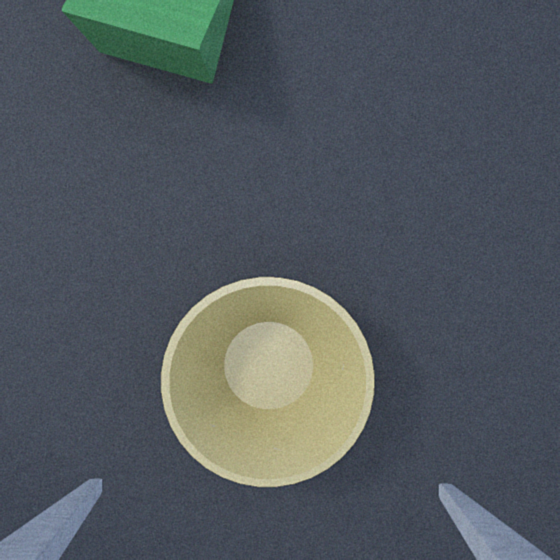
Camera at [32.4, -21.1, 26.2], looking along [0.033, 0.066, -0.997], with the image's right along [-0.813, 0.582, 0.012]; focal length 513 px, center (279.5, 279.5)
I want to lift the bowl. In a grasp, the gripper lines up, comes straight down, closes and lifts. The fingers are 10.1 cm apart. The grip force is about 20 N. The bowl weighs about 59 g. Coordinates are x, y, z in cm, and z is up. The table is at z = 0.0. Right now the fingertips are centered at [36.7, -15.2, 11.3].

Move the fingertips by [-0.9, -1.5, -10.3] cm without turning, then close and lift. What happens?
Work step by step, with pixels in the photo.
Open fingertips: [168, 353] and [372, 357]
Their height above the table: 1.1 cm
Way in: clear.
The fingers overlap it by 2.6 cm from their tips.
Width at the pads: 9.3 cm
Once gripped, the pads press on it head-on.
Weight: about 59 g
Center of mass: [268, 372], 0.7 cm horizontally from the middle of where it's gripped
The pads can hold that.
Answer: It's held firmly, and lifts cleanly.

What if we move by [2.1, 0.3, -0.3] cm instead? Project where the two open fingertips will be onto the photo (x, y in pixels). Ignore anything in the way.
[56, 525] and [384, 529]

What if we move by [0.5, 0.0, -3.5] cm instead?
[123, 447] and [397, 451]

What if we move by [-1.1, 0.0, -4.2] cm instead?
[163, 416] and [428, 420]

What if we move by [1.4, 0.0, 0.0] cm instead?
[65, 511] and [401, 515]

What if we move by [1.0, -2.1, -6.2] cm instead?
[102, 387] and [343, 391]

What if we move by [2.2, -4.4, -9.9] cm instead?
[78, 343] and [286, 346]

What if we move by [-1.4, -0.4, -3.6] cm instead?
[159, 407] and [432, 411]
